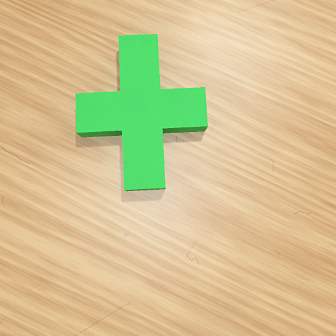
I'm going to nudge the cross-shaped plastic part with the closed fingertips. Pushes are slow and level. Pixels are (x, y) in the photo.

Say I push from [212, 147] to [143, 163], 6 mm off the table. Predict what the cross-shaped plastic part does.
It slides, and turns clockwise by about 25° (seen from above).
